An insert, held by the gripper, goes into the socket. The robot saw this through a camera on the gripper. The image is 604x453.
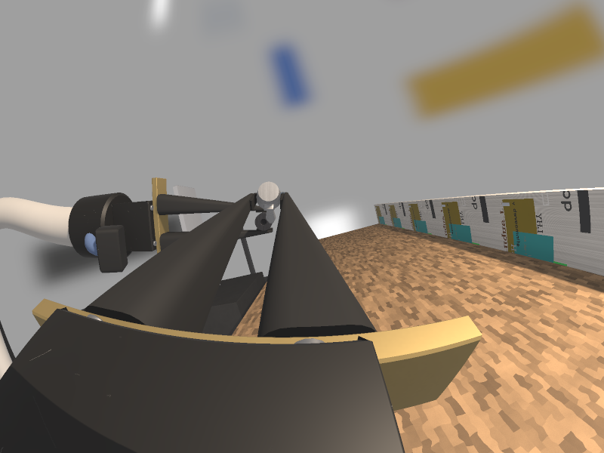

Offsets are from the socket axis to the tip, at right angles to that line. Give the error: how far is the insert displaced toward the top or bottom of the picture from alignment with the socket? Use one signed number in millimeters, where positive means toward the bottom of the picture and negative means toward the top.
-2.4 mm
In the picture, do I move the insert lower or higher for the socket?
Move it lower in the picture.
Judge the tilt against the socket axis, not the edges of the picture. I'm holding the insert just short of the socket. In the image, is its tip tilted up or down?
Down
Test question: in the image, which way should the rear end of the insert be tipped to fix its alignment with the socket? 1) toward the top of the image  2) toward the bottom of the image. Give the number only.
2
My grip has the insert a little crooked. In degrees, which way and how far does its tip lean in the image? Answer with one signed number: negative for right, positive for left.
3°
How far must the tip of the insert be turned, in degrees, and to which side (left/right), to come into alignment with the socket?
3 degrees, right
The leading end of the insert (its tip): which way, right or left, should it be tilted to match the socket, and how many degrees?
Right, 3°
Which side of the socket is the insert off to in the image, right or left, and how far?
Right, 7.4 mm
